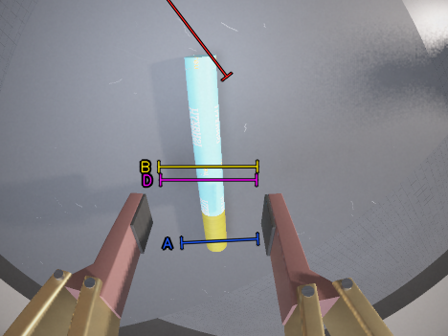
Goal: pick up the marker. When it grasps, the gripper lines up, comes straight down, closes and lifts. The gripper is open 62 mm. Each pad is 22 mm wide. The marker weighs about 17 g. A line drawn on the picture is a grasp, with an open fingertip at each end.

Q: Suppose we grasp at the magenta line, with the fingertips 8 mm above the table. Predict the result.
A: It's held firmly, and lifts cleanly.
